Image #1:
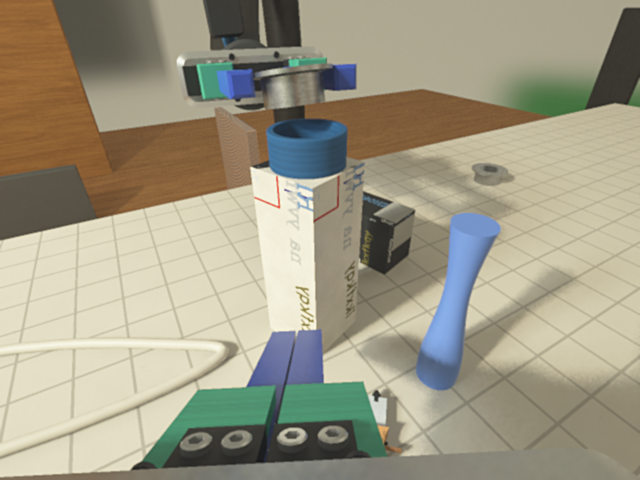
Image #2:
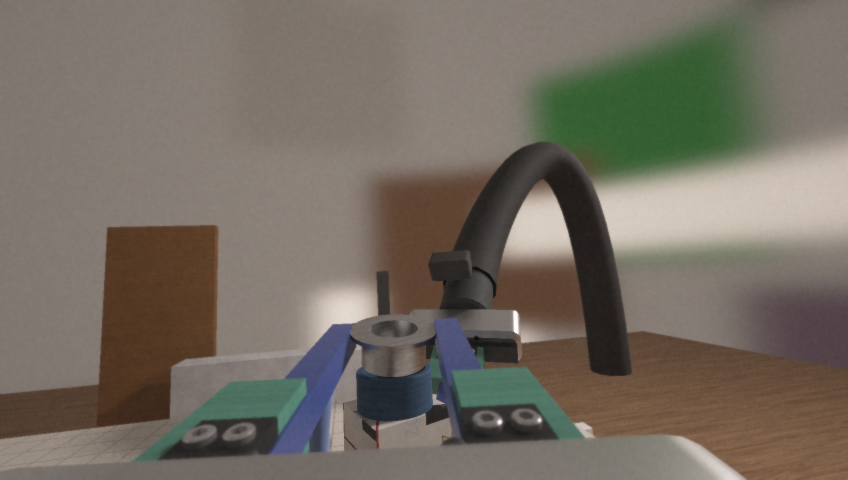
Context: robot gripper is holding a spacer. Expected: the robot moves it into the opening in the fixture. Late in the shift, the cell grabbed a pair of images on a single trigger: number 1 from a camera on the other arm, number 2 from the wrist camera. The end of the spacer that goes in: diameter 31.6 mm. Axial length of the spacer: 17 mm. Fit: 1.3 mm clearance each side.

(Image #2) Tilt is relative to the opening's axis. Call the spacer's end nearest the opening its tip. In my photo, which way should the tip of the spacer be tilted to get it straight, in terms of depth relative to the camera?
Toward the camera
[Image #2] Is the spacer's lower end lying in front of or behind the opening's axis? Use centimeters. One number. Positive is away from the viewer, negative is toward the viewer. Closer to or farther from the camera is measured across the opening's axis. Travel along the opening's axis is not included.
-1.63
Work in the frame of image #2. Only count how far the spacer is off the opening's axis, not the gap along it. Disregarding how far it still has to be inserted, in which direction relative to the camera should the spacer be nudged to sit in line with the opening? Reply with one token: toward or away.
away
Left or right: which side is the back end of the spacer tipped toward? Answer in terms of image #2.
Right
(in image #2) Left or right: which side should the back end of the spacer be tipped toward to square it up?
Left
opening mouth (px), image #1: (307, 128)
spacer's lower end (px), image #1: (295, 105)
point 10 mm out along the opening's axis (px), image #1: (306, 107)
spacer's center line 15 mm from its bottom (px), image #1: (290, 73)
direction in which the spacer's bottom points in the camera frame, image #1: [0.12, 0.91, 0.39]
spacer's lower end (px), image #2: (393, 361)
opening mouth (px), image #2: (393, 368)
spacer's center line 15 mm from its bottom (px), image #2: (393, 331)
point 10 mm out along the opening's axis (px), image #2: (393, 349)
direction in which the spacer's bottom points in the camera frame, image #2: [-0.01, 1.00, 0.08]
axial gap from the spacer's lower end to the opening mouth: 0.79 cm
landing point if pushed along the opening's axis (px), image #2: (394, 377)
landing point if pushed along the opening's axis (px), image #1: (295, 120)
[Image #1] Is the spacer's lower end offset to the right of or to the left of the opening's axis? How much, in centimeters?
left, 0.55 cm
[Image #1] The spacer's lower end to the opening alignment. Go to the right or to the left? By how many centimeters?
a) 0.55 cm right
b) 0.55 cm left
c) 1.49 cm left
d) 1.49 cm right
a
